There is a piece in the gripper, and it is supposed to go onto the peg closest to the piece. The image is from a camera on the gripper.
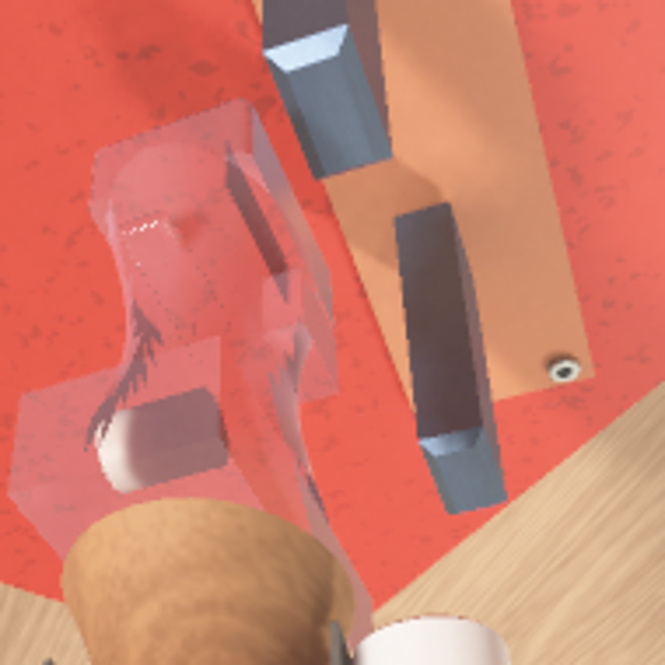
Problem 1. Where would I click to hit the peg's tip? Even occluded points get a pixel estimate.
(331, 117)
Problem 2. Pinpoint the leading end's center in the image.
(217, 217)
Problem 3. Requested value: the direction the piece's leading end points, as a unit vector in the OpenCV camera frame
[0.01, -0.79, 0.61]
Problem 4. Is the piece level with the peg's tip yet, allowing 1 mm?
no
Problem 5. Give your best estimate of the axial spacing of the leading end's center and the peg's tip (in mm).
7.5 mm
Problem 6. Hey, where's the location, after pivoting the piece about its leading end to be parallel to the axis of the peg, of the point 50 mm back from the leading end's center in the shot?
(214, 557)
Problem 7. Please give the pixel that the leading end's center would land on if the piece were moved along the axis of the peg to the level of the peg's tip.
(218, 177)
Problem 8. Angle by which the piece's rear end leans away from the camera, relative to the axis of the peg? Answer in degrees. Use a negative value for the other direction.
-1
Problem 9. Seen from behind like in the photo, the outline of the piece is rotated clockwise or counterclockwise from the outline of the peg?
counterclockwise
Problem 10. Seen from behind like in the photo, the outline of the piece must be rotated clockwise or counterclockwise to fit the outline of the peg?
clockwise
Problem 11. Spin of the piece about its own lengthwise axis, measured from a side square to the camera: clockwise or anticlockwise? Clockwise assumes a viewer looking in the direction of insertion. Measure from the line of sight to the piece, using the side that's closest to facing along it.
anticlockwise
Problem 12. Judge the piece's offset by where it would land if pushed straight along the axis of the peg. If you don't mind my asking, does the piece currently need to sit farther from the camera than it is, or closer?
closer
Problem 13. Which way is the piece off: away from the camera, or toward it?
away
